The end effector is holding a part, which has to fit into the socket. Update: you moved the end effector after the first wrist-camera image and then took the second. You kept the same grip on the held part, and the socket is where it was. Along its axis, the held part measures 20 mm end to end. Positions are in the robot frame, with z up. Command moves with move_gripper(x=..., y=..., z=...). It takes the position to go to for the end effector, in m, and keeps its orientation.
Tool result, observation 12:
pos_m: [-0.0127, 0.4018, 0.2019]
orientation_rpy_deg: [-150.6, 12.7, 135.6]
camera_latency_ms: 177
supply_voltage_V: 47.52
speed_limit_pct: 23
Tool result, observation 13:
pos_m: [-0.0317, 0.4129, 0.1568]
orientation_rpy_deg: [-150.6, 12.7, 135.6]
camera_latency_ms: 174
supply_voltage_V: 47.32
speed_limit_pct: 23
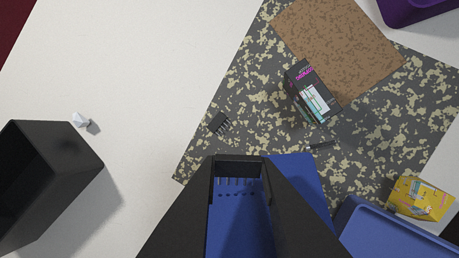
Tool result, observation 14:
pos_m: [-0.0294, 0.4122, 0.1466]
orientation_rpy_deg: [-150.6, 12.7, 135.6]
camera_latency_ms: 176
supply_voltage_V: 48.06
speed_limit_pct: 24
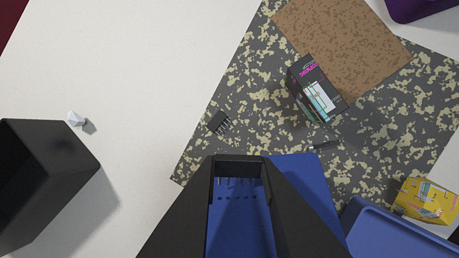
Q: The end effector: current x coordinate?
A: -0.0294

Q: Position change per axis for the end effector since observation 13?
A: [0.0023, -0.0007, -0.0102]
